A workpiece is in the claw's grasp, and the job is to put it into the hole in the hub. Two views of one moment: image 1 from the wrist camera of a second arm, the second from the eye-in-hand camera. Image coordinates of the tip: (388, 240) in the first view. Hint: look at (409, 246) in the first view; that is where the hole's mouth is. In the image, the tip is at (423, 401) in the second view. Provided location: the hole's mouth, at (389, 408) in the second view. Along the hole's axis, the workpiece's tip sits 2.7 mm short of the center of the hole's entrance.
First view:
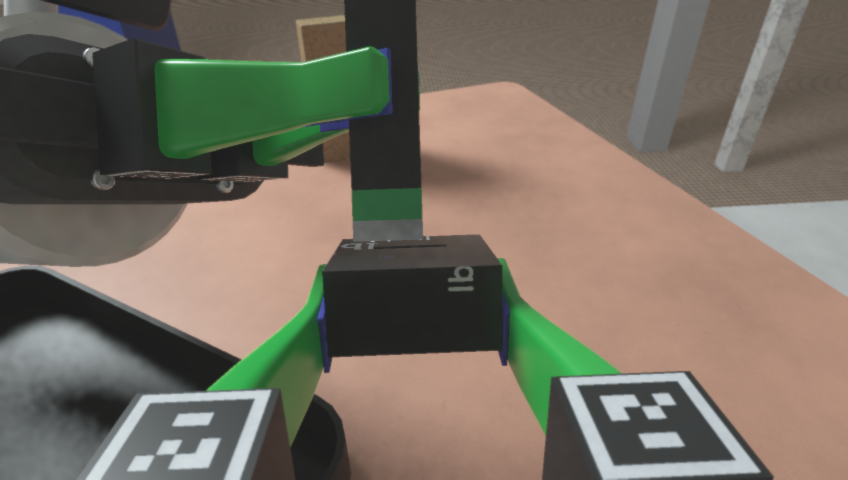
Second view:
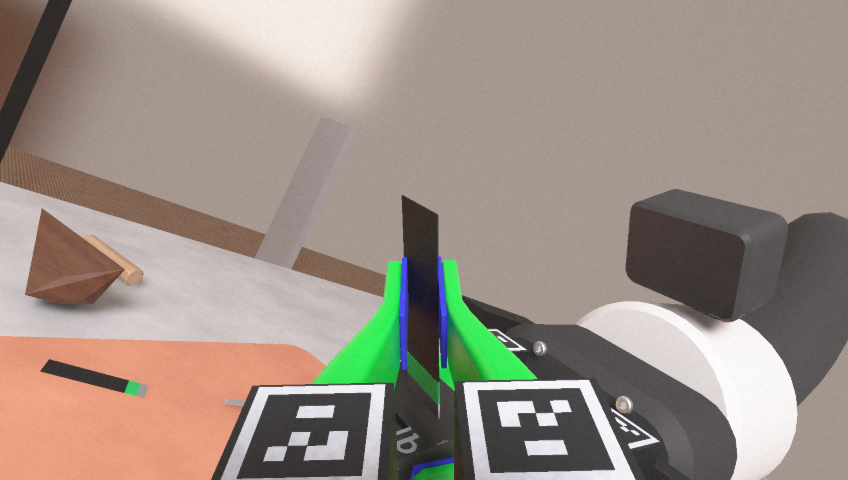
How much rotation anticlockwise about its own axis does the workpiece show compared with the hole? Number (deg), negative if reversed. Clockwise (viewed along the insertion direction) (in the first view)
-3
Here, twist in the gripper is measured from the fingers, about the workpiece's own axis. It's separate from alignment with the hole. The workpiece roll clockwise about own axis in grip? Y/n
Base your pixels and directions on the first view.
No
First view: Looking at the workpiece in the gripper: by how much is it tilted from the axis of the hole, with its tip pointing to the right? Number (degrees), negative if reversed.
0
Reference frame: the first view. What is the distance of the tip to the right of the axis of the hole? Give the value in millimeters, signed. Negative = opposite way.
-4.3
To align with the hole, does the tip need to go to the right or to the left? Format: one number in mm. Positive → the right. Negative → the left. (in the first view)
4.3
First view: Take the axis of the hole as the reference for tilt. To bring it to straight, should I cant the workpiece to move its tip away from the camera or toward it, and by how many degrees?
Tip away from the camera, 8°
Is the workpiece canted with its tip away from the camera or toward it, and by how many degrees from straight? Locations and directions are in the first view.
Tip toward the camera, 8°
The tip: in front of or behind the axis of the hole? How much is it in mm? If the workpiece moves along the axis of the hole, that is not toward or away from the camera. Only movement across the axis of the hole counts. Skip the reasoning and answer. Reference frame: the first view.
6.4 mm in front
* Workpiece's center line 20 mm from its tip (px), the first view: (384, 137)
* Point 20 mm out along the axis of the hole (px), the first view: (406, 149)
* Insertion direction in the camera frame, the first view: [0.03, 0.98, 0.19]
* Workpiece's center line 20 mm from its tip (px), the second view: (421, 328)
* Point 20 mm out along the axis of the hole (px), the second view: (396, 333)
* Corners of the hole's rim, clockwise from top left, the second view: (371, 392), (377, 390), (409, 426), (402, 428)
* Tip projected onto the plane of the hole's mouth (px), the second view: (422, 410)
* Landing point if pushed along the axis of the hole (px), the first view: (388, 254)
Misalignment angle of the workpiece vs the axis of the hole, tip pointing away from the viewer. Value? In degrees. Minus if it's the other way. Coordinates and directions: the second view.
5
